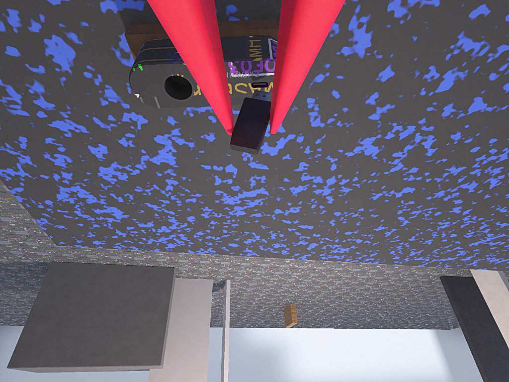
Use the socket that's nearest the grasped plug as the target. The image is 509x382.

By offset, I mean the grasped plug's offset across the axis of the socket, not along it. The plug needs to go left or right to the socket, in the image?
Left
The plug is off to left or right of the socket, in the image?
Right
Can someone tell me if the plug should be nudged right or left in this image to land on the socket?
It should be nudged left.
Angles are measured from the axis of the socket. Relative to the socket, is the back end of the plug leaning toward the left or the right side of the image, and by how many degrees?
Toward the left side, 17.4 degrees
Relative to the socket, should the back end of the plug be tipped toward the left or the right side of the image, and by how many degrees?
Toward the right side, 17.4 degrees
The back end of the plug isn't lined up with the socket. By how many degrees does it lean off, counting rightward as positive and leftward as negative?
-17.4°
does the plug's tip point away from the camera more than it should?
no
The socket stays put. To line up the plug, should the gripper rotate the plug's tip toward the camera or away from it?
Rotate the tip 11.7° away from the camera.
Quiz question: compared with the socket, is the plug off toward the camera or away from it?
Away from it
